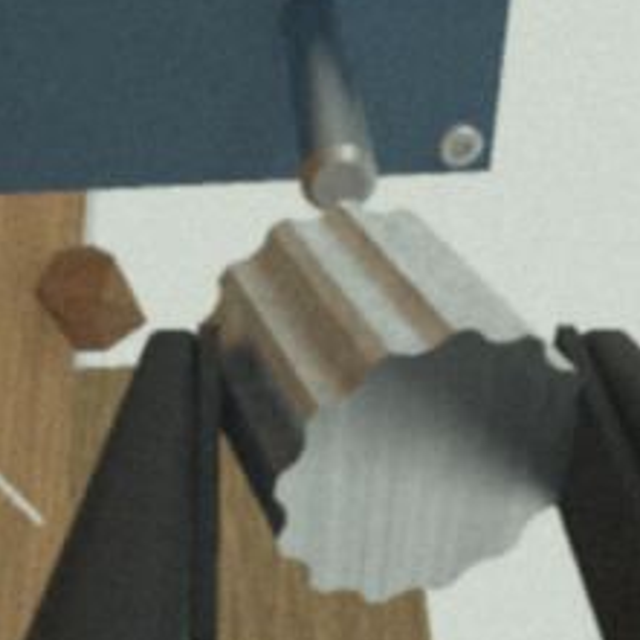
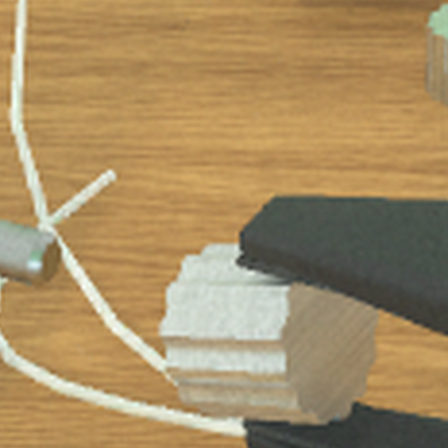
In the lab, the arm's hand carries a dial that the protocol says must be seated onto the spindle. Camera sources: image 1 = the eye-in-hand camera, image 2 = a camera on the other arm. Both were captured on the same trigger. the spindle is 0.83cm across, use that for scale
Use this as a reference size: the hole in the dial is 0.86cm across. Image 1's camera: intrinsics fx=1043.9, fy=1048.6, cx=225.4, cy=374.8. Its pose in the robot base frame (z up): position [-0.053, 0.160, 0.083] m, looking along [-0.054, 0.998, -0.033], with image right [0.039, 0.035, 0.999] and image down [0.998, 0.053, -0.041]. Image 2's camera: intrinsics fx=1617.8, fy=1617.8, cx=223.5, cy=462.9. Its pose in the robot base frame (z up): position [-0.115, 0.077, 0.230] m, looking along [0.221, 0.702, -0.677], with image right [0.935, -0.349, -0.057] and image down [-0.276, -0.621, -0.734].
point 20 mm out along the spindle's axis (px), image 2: [170, 293]
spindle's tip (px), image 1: [339, 185]
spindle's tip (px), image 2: [50, 261]
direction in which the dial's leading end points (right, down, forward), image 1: [-0.29, -0.55, 0.78]
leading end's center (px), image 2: [213, 330]

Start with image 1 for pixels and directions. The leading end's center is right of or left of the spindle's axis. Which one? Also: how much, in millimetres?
left, 2.9 mm

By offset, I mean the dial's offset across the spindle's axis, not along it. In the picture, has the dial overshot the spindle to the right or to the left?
It has overshot to the left.
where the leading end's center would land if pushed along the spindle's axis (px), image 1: [310, 173]
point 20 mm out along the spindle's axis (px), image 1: [358, 293]
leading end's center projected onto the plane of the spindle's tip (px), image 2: [47, 284]
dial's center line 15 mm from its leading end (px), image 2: [302, 333]
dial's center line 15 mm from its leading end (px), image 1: [406, 436]

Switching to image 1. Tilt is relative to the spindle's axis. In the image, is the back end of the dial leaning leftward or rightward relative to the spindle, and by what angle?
Rightward, 18°

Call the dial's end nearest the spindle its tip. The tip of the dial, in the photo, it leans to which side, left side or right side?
left

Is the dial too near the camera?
Yes

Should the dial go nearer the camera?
No
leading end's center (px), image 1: [330, 331]

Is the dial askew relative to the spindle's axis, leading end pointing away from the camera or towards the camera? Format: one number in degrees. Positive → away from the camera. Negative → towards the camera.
1
